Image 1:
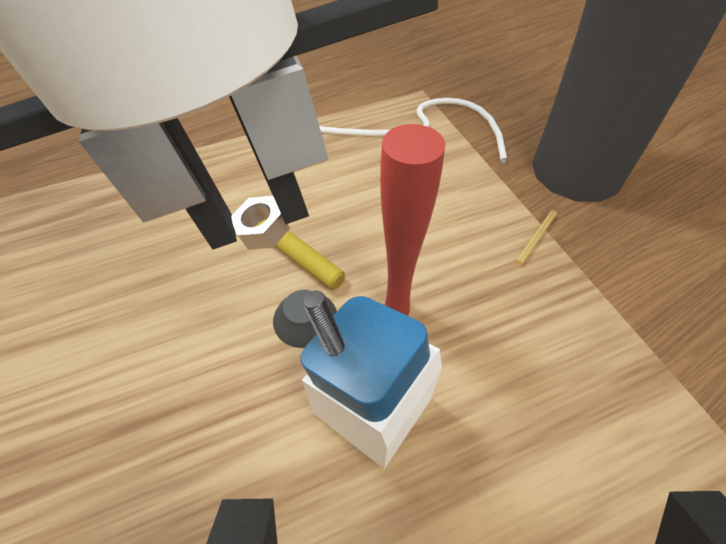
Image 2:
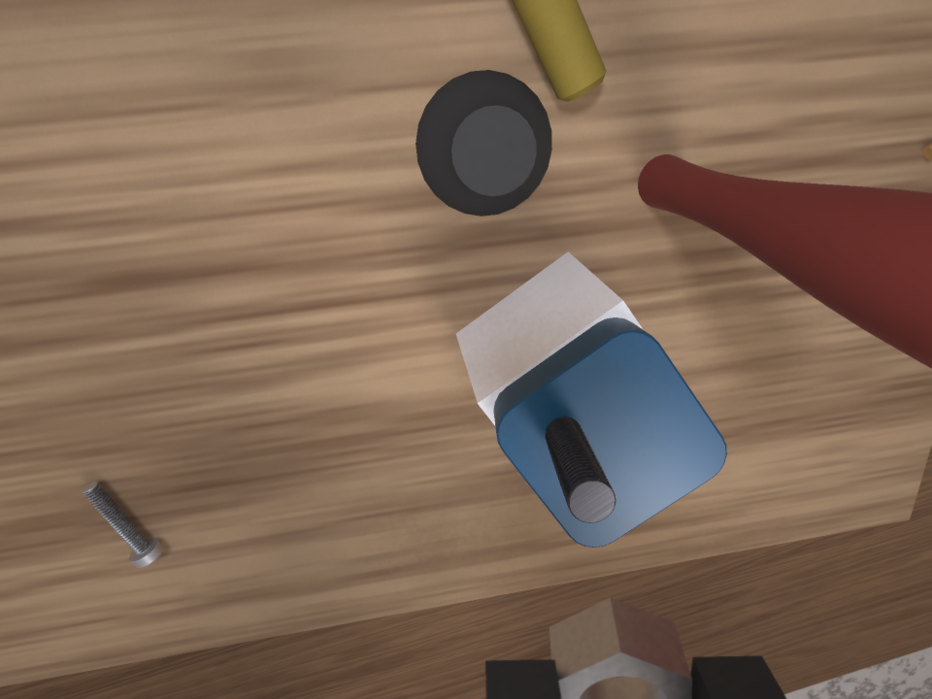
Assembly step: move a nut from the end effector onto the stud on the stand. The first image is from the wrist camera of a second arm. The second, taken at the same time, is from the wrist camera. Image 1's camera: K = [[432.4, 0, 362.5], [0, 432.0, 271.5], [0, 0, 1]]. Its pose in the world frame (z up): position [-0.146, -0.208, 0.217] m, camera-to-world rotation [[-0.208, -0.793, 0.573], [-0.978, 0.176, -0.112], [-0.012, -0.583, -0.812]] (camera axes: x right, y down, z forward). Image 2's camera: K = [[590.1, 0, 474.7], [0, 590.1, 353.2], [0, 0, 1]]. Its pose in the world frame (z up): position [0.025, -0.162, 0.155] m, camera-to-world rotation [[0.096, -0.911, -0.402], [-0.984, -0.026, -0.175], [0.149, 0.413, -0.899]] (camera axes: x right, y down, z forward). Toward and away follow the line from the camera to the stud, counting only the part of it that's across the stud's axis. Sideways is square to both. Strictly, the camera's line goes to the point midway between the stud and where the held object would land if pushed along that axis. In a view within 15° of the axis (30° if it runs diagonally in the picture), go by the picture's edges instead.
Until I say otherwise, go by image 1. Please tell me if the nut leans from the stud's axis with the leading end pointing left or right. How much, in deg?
5° right
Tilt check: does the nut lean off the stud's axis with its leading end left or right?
Right
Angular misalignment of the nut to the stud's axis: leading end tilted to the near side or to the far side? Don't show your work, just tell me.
Far side
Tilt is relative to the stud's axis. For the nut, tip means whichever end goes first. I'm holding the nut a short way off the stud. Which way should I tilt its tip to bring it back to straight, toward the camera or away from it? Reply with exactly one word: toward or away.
toward
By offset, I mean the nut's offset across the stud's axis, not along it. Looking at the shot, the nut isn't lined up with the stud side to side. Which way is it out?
Left
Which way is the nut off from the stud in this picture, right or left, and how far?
Left, 5.5 mm
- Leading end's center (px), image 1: [265, 230]
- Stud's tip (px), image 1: [313, 298]
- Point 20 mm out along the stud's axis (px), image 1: [298, 265]
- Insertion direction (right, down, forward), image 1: [0.20, 0.68, 0.71]
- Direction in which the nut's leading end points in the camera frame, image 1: [0.22, 0.54, 0.81]
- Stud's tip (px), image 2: [592, 502]
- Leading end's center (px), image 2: [611, 648]
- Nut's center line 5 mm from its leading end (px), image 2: [617, 682]
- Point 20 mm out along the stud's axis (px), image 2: [616, 559]
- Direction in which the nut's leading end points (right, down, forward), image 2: [0.06, -0.38, 0.92]
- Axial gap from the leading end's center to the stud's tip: 40.4 mm
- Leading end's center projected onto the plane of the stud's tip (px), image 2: [564, 502]
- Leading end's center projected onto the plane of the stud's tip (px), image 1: [300, 303]
